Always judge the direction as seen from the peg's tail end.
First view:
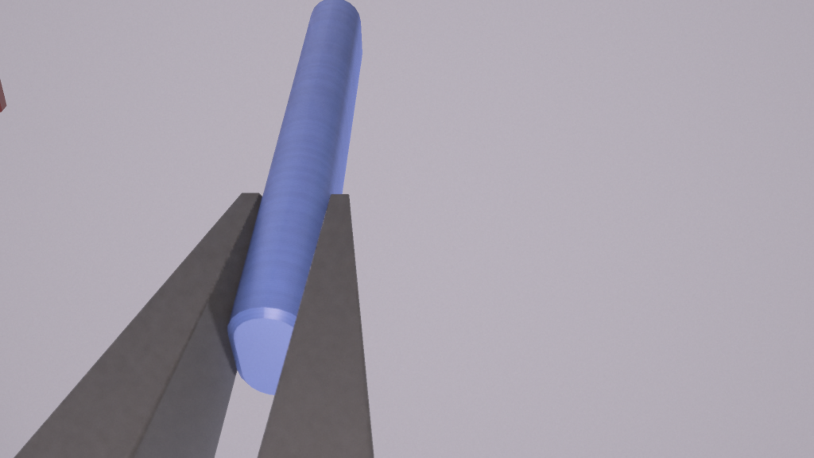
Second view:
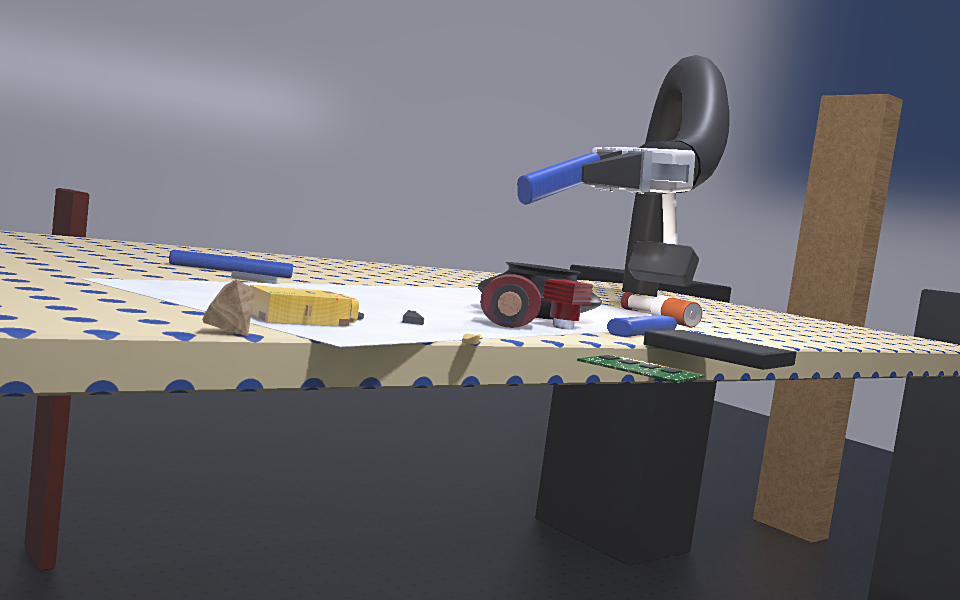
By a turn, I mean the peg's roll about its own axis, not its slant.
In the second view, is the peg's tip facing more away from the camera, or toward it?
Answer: Toward
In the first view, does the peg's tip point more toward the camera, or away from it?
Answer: Away
